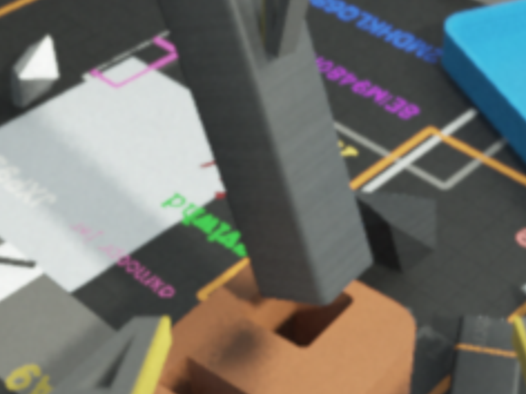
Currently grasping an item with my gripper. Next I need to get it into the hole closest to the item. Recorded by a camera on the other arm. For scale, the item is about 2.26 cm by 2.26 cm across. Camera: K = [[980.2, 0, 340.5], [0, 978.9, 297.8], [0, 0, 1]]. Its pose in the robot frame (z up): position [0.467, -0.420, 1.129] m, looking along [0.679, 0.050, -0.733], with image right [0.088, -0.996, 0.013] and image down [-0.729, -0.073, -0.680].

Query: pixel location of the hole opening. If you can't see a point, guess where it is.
(297, 304)

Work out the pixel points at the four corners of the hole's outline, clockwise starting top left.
(235, 311), (290, 262), (357, 298), (304, 351)

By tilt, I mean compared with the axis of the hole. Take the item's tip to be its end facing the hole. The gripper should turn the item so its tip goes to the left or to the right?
So the tip goes to the left.

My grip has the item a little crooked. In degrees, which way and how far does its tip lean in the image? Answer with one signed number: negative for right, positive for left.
-14.8°

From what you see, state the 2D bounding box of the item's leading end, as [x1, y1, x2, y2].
[257, 253, 375, 306]

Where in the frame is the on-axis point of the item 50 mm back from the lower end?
(259, 96)

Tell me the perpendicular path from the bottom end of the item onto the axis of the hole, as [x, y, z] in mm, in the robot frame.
[1.1, 5.4, 0.0]

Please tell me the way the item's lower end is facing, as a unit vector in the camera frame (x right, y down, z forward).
[0.26, 0.84, 0.48]

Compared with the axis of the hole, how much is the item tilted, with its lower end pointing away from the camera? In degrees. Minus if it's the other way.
-18.2

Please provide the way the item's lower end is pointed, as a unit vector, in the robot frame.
[-0.27, -0.29, -0.92]

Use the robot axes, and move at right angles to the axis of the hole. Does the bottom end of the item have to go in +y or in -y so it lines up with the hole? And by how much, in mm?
+y, 5 mm

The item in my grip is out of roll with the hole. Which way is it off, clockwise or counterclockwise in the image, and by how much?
Counterclockwise, by 3.8°.

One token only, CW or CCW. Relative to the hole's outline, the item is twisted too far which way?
CCW

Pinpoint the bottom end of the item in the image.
(316, 278)

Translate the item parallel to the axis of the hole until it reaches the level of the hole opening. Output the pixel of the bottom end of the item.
(316, 309)

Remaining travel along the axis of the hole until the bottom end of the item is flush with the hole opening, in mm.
12 mm

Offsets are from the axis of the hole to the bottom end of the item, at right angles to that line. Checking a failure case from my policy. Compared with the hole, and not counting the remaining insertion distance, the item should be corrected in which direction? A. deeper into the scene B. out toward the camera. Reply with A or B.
A

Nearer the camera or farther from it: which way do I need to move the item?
Farther from it.

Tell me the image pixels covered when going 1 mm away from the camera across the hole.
2.8

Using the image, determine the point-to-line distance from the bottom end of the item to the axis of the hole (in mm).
5 mm
